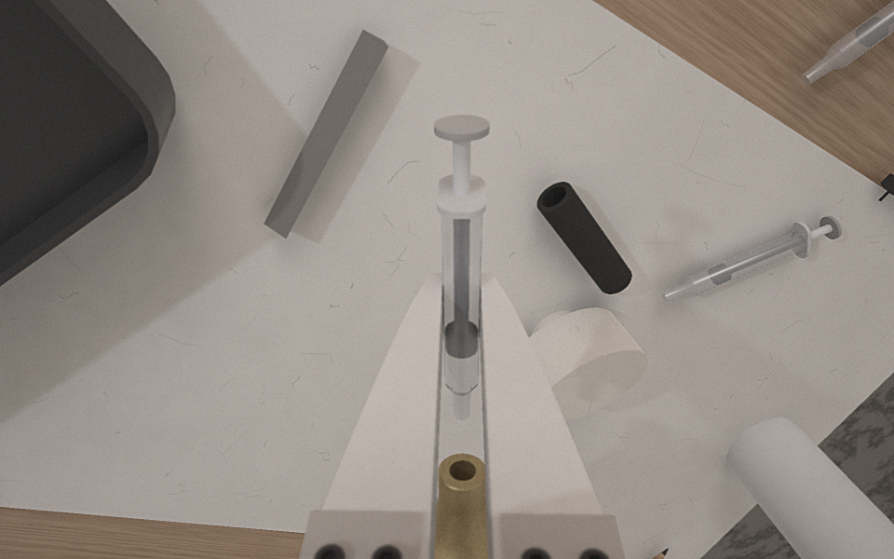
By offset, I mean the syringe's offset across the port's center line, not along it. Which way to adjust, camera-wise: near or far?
Near.

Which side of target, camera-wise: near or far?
Far.

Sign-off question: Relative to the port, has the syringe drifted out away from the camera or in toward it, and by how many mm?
Out away from the camera, 4.7 mm

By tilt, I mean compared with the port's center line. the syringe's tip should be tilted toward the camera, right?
yes
